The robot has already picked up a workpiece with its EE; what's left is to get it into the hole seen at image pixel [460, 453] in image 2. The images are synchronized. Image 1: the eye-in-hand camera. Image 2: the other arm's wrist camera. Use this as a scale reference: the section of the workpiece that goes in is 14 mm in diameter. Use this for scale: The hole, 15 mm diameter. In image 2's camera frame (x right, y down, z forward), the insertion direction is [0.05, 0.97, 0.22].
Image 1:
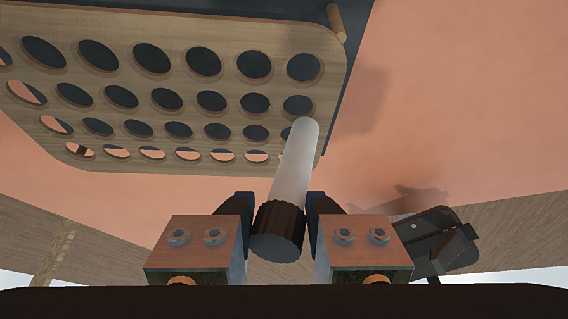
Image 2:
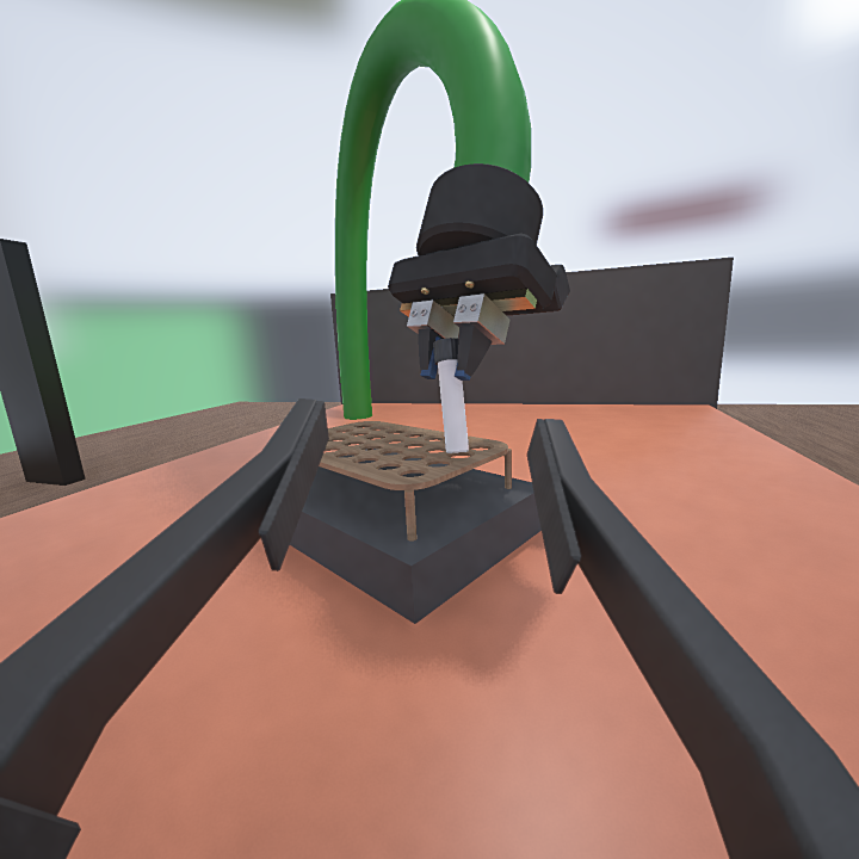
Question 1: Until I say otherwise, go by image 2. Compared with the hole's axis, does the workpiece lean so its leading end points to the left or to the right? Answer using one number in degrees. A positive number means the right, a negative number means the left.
3.7

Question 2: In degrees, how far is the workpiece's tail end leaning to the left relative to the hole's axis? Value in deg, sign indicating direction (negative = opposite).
3.7

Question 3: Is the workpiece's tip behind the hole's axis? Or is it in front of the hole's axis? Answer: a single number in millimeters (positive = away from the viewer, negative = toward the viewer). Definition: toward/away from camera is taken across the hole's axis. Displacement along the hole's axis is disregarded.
-9.9

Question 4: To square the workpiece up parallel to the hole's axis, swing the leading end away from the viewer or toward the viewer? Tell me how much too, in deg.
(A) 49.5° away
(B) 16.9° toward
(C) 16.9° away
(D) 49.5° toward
C

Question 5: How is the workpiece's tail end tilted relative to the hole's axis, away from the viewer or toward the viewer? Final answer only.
Away
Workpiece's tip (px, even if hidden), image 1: (306, 127)
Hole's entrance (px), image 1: (297, 109)
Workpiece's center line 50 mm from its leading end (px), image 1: (285, 202)
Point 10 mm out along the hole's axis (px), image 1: (298, 123)
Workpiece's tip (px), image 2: (457, 452)
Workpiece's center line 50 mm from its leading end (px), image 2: (449, 372)
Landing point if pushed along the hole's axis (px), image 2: (457, 458)
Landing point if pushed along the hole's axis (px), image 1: (305, 122)

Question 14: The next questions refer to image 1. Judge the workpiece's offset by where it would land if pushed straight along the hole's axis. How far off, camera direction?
9.5 mm too far from the camera.

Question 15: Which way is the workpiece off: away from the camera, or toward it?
away
